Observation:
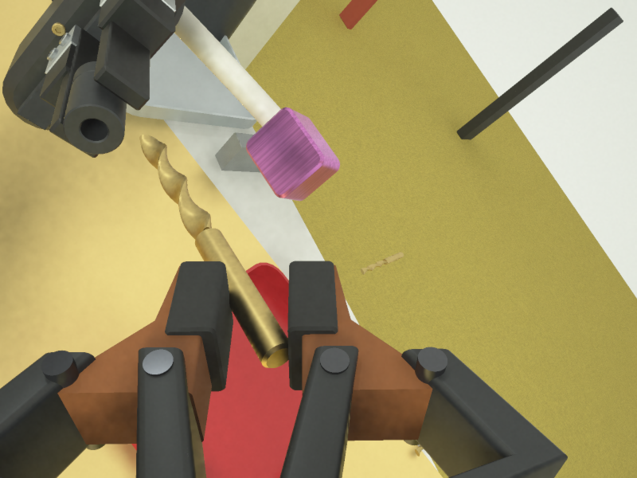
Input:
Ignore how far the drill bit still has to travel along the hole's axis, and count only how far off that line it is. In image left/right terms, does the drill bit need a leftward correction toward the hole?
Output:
Yes
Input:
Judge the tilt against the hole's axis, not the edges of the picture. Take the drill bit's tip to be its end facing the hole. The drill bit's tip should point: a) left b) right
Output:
b
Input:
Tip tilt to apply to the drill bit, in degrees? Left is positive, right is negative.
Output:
-16.1°
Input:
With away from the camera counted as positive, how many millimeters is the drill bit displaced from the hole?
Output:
-5.7 mm
